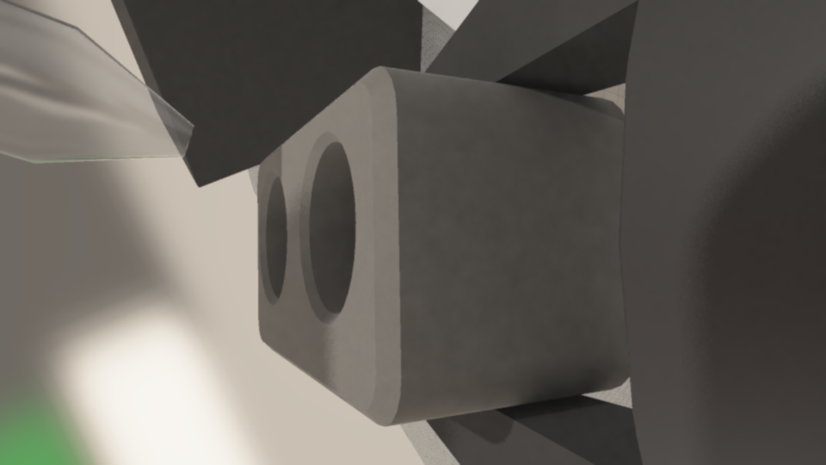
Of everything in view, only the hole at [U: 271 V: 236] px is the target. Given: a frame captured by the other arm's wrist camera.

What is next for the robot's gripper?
Tilt the held tube's tail end 17° down in the image and 4° towards the camera, pivoting on its tip. Shift the held tube 18.1 mm down in the image and 3.5 mm away from the camera. Then guide it straight in.
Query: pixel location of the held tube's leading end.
(188, 141)
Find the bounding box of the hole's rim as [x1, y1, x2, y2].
[260, 175, 285, 298]
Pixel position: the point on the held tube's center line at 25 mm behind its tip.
(36, 88)
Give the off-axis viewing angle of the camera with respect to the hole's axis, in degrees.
78°
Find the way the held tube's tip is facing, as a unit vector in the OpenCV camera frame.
[0.88, 0.30, 0.37]
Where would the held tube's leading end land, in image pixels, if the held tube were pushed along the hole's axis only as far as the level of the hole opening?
(276, 147)
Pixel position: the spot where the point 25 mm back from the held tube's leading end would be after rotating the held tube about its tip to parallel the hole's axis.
(27, 130)
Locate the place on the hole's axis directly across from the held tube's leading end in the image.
(187, 237)
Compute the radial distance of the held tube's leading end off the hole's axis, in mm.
18.4 mm
